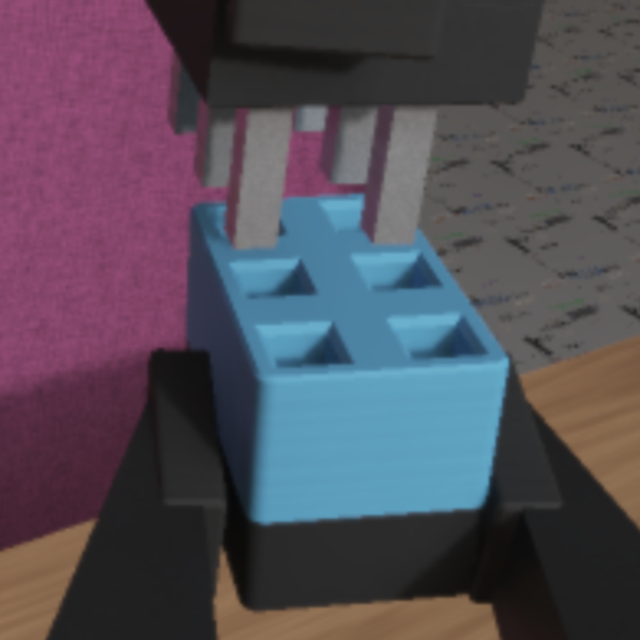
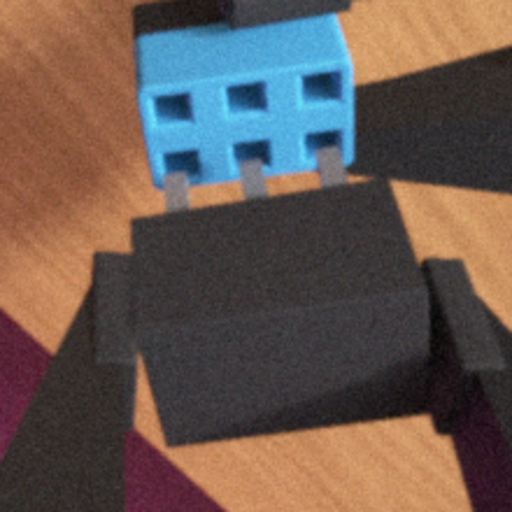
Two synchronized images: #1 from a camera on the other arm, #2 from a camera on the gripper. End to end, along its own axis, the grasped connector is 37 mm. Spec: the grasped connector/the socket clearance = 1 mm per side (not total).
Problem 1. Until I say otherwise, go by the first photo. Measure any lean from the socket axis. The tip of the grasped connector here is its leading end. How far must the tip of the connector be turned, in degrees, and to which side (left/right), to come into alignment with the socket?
3 degrees, right
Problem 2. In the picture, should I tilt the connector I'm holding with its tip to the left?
No
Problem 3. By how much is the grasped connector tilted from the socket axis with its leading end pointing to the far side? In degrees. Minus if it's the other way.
-1
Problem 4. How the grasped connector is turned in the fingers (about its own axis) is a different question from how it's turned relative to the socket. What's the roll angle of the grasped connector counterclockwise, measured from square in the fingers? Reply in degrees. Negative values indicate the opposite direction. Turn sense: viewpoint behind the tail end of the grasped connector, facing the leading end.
13
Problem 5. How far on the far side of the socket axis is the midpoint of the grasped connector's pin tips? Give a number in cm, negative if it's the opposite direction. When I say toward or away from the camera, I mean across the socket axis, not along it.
-0.12
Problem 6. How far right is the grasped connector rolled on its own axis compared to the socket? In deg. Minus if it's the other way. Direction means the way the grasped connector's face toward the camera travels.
2
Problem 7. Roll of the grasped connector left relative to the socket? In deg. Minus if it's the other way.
-2
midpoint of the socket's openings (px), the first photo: (334, 274)
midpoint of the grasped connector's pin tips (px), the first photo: (280, 176)
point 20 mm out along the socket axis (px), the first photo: (352, 77)
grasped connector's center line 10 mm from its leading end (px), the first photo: (293, 73)
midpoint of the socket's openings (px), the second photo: (247, 130)
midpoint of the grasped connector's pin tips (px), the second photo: (255, 198)
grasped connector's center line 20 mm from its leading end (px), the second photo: (270, 285)
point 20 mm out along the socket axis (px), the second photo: (262, 212)
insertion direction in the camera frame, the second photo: [0.00, -0.68, 0.73]
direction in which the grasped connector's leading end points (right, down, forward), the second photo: [0.00, -0.64, 0.77]
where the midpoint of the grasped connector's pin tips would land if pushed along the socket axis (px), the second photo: (247, 156)
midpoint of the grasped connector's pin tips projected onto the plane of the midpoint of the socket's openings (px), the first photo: (273, 275)
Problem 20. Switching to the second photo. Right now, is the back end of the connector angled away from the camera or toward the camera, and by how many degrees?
Toward the camera, 3 degrees
